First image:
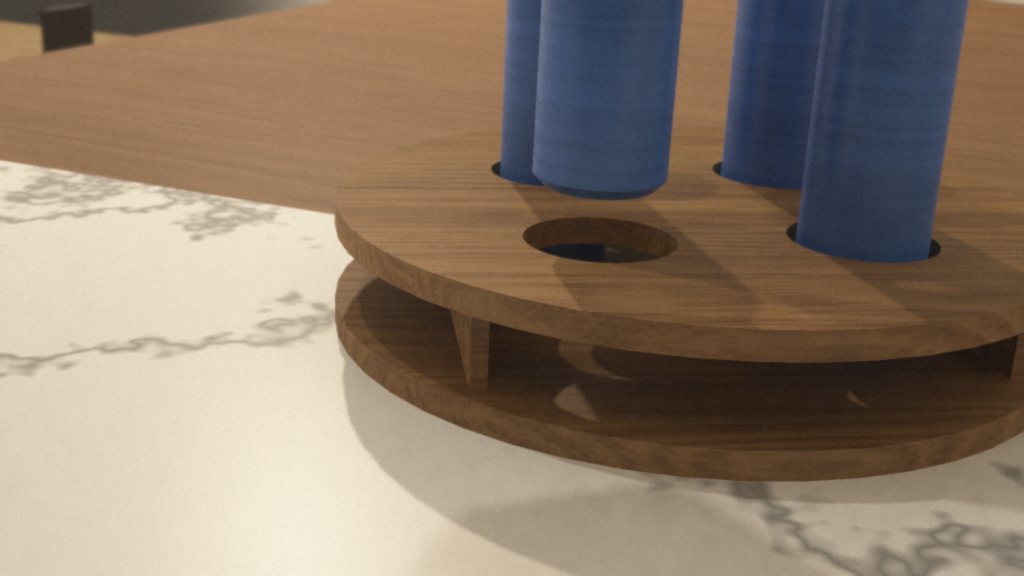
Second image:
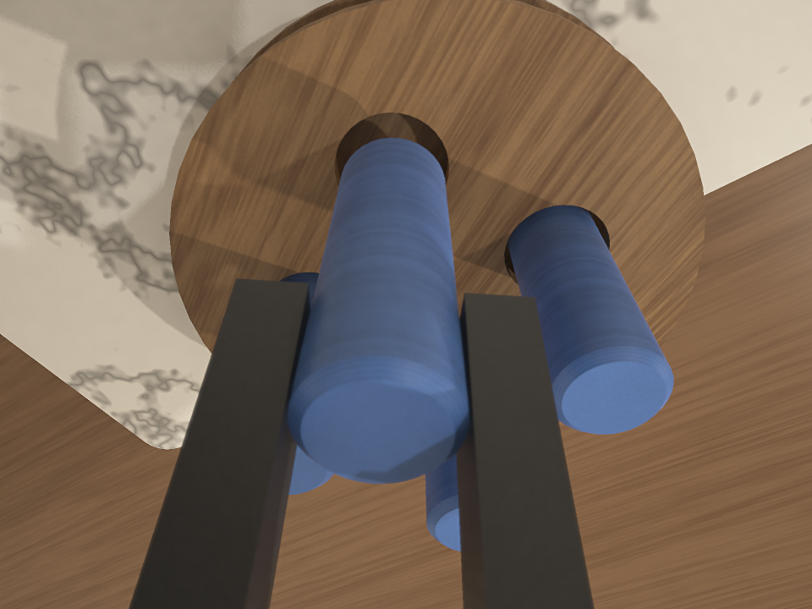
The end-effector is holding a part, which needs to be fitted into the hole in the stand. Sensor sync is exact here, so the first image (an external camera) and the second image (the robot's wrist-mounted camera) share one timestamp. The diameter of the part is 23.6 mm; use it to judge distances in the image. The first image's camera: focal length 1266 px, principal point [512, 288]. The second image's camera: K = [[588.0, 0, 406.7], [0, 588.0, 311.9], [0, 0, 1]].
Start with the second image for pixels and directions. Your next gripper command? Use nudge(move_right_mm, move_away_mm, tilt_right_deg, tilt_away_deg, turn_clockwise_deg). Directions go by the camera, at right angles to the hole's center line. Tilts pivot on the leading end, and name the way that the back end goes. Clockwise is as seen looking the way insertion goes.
nudge(-0.5, 0.6, 0, 0, 0)
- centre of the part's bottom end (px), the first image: [599, 185]
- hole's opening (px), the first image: [600, 238]
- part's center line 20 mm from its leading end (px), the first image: [607, 71]
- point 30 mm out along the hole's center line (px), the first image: [611, 70]
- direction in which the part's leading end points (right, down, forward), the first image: [-0.05, 0.94, 0.33]
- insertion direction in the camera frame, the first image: [-0.04, 0.94, 0.33]
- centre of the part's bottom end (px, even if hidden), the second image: [393, 185]
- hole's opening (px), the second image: [391, 169]
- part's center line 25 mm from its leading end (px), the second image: [389, 240]
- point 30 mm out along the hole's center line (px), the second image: [388, 231]
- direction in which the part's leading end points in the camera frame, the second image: [0.01, -0.60, 0.80]
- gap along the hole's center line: 9.8 mm
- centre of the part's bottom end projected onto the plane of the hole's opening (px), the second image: [394, 167]
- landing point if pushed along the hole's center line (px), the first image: [595, 238]
